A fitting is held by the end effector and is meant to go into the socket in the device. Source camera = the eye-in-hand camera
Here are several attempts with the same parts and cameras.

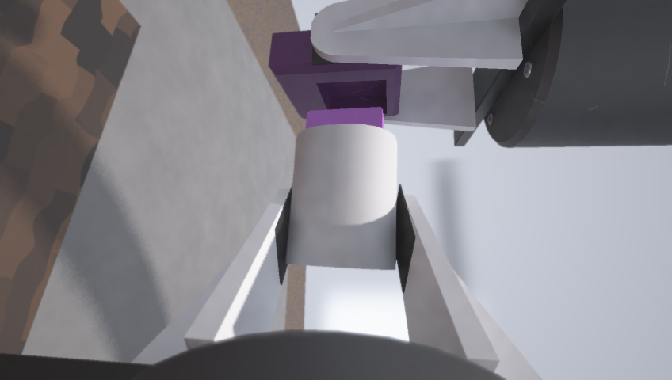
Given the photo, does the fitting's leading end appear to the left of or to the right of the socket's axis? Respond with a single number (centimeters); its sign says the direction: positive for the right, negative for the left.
-0.13
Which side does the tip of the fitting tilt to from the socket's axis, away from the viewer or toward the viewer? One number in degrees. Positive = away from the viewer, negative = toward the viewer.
1
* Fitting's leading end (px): (349, 124)
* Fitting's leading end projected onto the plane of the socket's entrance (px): (351, 87)

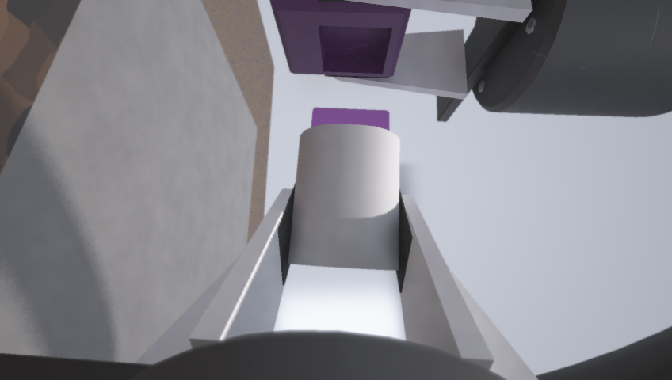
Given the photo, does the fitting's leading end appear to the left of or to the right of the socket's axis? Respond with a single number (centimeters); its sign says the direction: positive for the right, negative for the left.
0.00
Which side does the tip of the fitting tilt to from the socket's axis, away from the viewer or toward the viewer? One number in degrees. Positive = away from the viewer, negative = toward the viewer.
0
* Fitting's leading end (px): (350, 124)
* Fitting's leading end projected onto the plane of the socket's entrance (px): (353, 52)

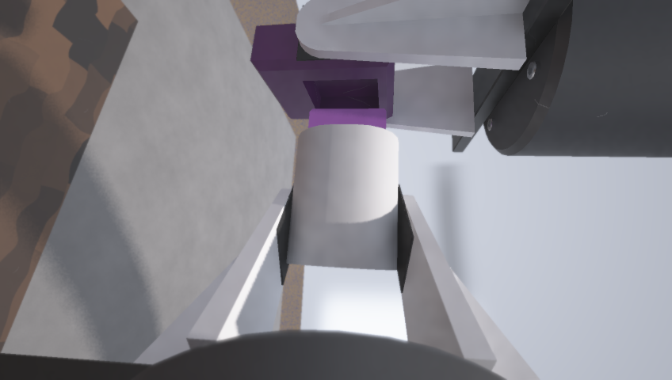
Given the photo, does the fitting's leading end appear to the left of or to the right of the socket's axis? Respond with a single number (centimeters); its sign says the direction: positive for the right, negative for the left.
0.29
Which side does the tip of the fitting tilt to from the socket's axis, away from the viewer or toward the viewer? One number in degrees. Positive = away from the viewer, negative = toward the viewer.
0
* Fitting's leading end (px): (350, 124)
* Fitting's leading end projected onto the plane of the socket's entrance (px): (352, 99)

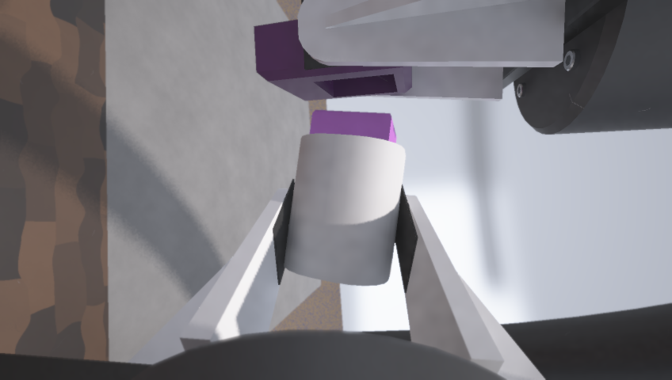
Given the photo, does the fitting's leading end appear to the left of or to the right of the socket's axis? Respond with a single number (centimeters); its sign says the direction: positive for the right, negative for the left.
-0.04
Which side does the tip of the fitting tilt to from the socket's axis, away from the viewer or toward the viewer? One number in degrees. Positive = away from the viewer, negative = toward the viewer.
9
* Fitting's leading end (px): (358, 122)
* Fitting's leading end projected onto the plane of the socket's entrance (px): (357, 84)

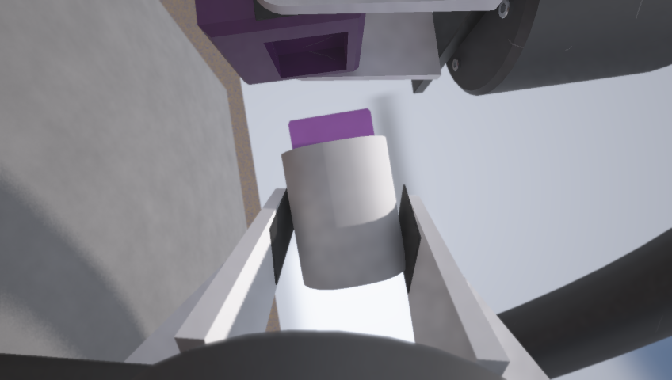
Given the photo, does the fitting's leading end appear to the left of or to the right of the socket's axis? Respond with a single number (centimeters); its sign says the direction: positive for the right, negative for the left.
0.35
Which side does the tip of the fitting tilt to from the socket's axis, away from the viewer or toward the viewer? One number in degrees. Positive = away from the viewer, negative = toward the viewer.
-3
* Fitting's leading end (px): (328, 122)
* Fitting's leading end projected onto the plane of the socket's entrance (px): (320, 56)

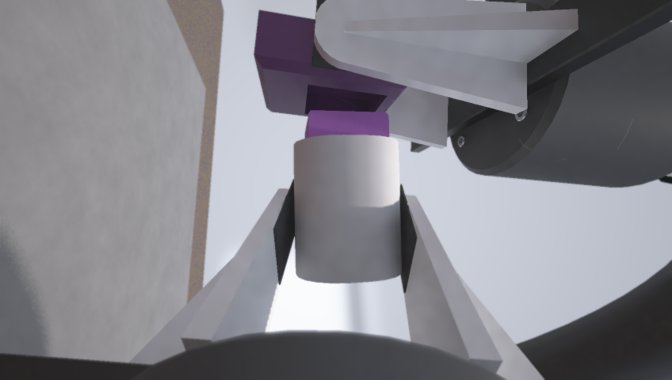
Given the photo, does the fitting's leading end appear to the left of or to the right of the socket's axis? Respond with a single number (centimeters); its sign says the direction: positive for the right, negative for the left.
0.06
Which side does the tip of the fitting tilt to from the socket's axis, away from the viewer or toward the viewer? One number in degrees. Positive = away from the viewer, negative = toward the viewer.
-4
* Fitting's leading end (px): (342, 122)
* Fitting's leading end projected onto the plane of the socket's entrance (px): (343, 102)

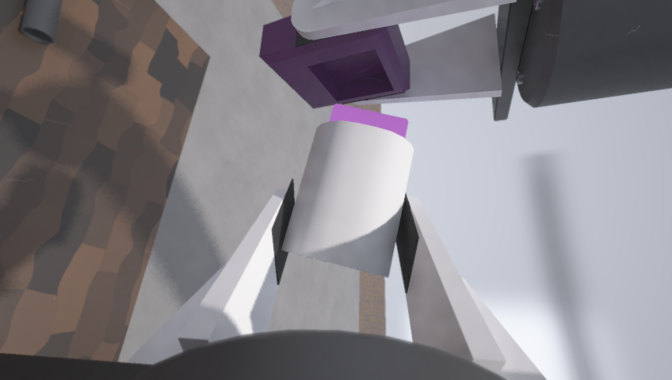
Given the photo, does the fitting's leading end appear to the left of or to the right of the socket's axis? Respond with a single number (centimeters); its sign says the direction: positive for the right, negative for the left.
0.64
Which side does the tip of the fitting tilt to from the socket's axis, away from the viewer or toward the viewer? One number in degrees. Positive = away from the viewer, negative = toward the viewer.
2
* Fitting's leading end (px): (367, 127)
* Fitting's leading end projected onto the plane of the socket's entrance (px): (369, 79)

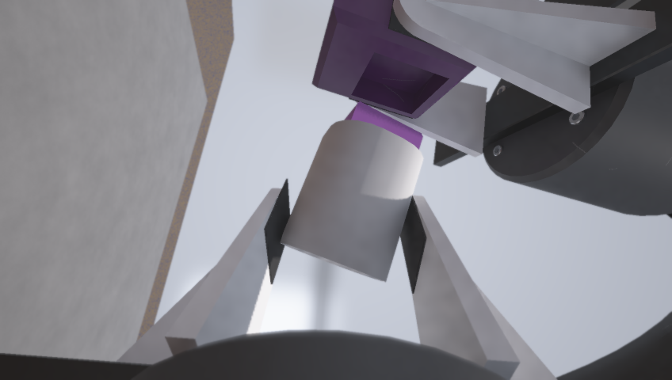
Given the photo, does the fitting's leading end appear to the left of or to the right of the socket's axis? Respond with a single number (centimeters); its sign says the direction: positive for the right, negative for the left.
-0.40
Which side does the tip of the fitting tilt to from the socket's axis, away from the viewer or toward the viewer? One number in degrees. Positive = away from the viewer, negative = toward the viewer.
2
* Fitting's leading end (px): (376, 130)
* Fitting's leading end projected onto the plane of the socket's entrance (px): (382, 98)
